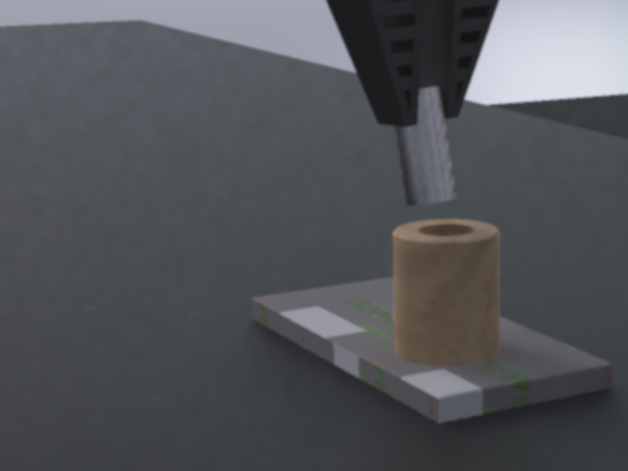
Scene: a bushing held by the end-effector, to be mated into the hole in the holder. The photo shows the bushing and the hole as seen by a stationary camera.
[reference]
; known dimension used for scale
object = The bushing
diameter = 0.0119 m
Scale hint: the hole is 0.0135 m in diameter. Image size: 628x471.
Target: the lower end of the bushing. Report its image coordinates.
x=431, y=201
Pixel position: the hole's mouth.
x=446, y=229
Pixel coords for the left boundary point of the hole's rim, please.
x=418, y=230
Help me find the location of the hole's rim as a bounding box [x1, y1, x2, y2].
[418, 224, 474, 236]
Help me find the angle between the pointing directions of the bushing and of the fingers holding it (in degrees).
11
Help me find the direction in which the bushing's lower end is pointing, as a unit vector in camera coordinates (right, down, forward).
[0.15, 0.99, -0.03]
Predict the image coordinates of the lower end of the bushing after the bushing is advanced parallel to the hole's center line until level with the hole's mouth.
x=431, y=229
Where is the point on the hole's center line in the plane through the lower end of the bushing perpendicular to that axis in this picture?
x=446, y=202
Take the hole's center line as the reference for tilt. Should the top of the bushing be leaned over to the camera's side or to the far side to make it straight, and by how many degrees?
To the camera's side, 8 degrees.
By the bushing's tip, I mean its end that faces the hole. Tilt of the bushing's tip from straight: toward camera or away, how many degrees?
Toward, 8°
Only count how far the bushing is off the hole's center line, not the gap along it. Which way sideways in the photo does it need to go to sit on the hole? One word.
right
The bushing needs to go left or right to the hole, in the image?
Right
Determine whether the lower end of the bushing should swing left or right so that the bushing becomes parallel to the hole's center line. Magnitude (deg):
8° left
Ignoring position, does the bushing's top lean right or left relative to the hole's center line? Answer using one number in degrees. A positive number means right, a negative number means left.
-8
